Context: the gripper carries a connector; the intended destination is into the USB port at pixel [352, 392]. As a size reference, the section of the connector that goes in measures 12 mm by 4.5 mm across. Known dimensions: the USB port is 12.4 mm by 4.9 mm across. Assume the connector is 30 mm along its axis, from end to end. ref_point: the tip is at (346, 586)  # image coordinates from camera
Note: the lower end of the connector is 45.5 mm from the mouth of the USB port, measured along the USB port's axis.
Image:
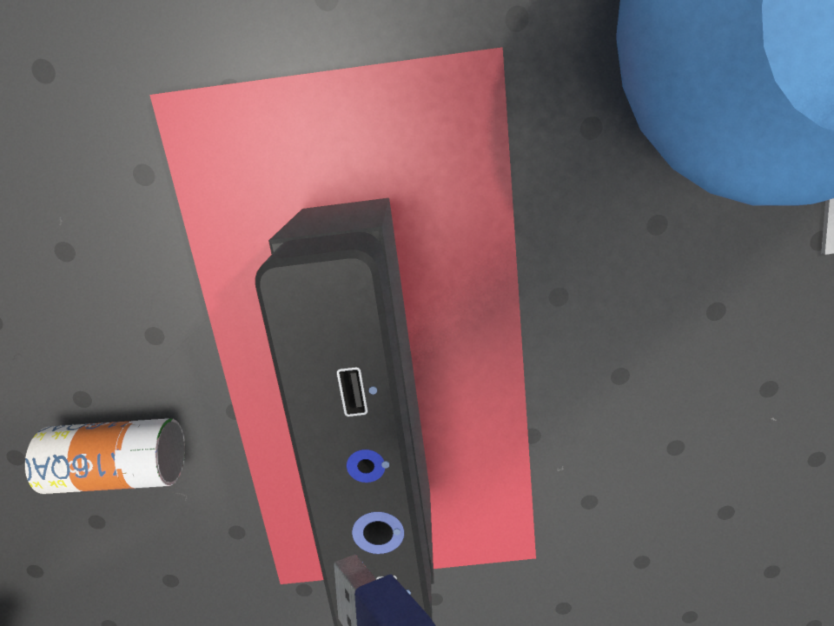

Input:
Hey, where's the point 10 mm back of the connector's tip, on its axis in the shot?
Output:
(370, 618)
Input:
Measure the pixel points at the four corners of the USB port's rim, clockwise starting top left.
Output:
(338, 371), (358, 368), (365, 412), (346, 414)
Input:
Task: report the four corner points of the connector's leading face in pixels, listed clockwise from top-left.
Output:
(333, 561), (355, 553), (359, 609), (337, 619)
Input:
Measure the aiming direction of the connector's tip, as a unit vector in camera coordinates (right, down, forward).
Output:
[-0.51, -0.14, 0.85]
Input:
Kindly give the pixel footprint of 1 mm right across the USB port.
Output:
4.0
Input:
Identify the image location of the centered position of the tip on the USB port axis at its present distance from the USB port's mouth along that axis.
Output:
(326, 514)
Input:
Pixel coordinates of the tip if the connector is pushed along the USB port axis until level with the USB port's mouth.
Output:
(365, 447)
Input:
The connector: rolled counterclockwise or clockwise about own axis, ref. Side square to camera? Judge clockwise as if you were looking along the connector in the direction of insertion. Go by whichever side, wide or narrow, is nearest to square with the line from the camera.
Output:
clockwise
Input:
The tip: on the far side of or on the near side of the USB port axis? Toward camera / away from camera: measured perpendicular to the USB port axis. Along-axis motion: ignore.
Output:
far side
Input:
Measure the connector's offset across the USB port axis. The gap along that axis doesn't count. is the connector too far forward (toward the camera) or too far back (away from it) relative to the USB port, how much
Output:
too far back, 15.6 mm
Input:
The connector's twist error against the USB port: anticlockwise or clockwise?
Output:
The twist error is clockwise.
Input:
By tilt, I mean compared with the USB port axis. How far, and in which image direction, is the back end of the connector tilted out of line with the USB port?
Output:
28° to the right
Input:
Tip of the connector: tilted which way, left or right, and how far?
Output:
28° to the left
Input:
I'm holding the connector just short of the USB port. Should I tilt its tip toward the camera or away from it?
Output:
Toward the camera.
